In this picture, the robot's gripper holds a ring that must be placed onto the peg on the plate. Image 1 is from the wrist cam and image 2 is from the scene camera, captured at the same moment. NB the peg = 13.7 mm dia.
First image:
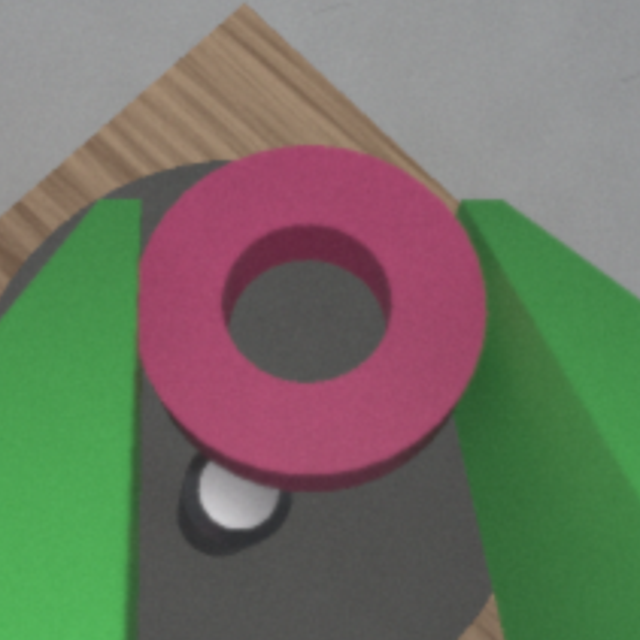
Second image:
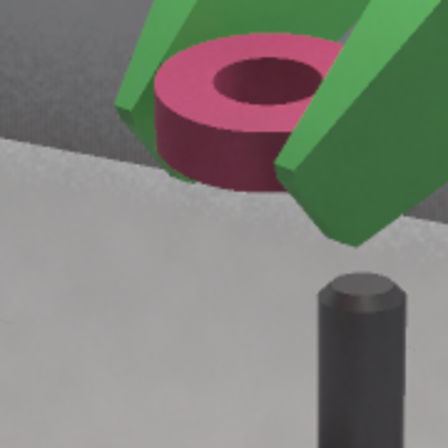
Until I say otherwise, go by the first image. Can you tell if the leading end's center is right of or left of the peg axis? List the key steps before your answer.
Leading end at (306, 332), peg at (239, 488)
Gap along the axis ≈ 24.9 mm
Pushed straight on, it lands at (282, 374)
Its miss has a component of 45.9 px right
Scale that way ≈ 8.1 px/mm
Offset = 45.9 / 8.1 = 5.7 mm
Answer: right

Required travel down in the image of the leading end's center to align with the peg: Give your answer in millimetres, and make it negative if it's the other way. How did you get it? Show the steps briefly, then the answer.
Leading end at (306, 332), peg at (239, 488)
Gap along the axis ≈ 24.9 mm
Pushed straight on, it lands at (282, 374)
Its miss has a component of 113.8 px up in the image
Scale that way ≈ 8.05 px/mm
Offset = 113.8 / 8.05 = 14.1 mm
Answer: 14.1

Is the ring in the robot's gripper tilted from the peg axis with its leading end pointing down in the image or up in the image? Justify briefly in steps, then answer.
Leading end at (306, 332)
10 mm back along its center line: (306, 301)
If it were straight, that would be at (319, 310)
The difference has a component of 9.5 px up in the image
At about 10.07 px/mm, that's 9.5 / 10.07 = 0.9 mm
Its rear end leans asin(0.9 / 10) = 5° that way, so its leading end points down in the image
Answer: down

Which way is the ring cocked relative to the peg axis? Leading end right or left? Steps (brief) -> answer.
Leading end at (306, 332)
10 mm back along its center line: (306, 301)
If it were straight, that would be at (319, 310)
The difference has a component of 12.7 px left
At about 10.4 px/mm, that's 12.7 / 10.4 = 1.2 mm
Its rear end leans asin(1.2 / 10) = 7° that way, so its leading end points right
Answer: right

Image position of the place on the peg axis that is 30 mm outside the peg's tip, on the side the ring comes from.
(259, 463)

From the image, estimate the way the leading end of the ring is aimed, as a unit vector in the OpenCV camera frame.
[0.12, 0.34, 0.93]

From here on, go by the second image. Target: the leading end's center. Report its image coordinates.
(267, 141)

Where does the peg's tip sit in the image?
(362, 283)

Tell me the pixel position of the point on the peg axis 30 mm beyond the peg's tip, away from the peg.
(364, 97)

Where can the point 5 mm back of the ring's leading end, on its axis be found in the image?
(267, 111)

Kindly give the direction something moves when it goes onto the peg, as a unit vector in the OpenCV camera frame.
[0.04, 0.93, 0.38]

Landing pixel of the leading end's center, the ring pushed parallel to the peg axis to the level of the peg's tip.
(268, 295)
